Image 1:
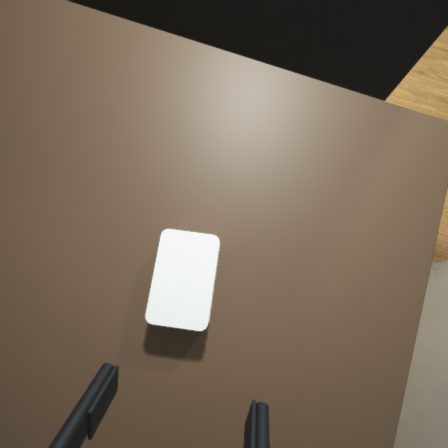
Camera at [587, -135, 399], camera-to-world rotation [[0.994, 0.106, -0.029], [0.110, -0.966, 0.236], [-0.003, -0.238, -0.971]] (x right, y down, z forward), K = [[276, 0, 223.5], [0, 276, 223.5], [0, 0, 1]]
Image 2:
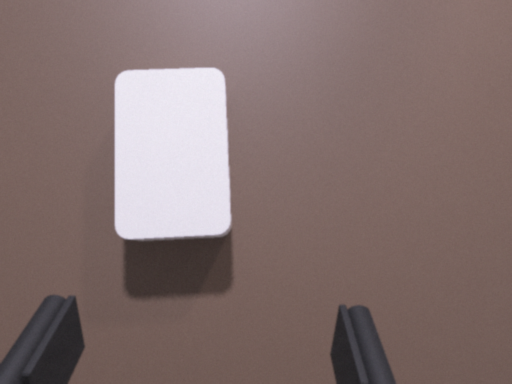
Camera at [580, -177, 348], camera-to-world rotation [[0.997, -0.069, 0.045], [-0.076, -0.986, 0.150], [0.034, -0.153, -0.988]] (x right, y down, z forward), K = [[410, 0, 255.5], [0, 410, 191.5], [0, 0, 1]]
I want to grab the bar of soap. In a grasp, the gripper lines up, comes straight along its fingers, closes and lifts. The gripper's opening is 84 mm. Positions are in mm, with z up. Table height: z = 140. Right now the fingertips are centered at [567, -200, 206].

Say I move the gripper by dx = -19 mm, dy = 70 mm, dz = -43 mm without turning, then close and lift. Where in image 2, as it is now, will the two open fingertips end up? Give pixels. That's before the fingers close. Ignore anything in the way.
[74, 152] and [257, 160]

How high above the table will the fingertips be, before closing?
23 mm

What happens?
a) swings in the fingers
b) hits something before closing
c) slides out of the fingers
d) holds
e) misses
d
